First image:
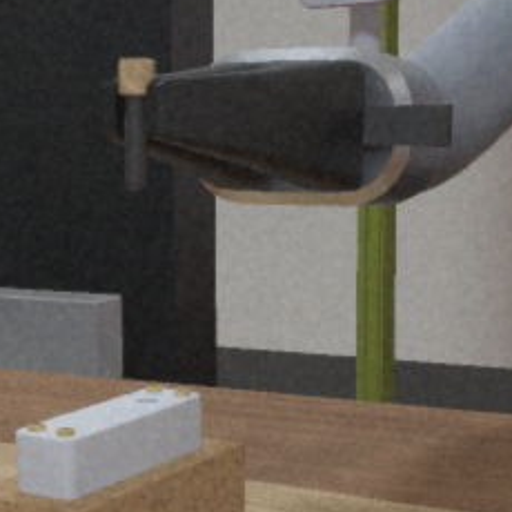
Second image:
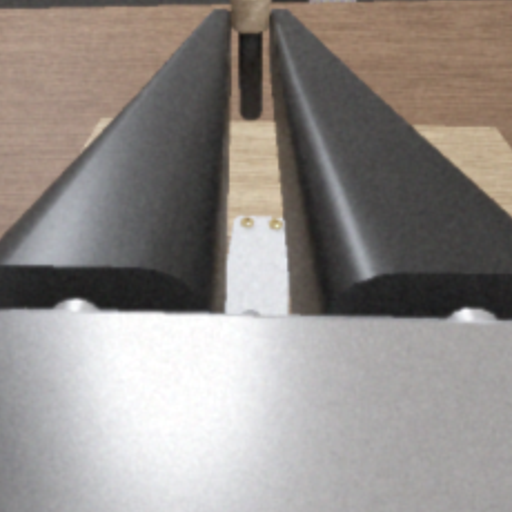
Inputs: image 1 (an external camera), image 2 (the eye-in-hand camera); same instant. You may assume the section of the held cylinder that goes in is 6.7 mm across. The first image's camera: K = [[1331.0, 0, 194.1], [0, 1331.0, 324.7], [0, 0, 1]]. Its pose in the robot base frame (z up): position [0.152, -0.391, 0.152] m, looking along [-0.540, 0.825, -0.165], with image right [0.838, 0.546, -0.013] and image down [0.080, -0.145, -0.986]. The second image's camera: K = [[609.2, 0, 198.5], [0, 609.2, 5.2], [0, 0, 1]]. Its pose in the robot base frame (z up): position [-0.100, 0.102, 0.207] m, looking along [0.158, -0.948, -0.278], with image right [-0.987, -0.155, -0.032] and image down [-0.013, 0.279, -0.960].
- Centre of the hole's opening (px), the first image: [147, 400]
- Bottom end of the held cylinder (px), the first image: [135, 191]
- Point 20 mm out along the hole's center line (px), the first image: [145, 338]
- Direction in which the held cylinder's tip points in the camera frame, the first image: [-0.02, 0.99, 0.11]
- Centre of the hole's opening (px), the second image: [250, 318]
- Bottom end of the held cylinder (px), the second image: [250, 119]
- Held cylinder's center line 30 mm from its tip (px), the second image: [250, 23]
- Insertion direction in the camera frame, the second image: [0.03, 0.96, 0.28]
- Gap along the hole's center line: 67 mm
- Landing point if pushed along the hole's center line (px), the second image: [252, 309]
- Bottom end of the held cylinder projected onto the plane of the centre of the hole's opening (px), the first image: [139, 403]
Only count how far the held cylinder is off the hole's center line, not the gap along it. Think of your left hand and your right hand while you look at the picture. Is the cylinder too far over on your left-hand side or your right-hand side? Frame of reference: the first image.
It's too far over on the left-hand side.
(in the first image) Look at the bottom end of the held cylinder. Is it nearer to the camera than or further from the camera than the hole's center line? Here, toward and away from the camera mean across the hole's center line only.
Nearer
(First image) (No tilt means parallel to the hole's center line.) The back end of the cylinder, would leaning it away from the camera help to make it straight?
No
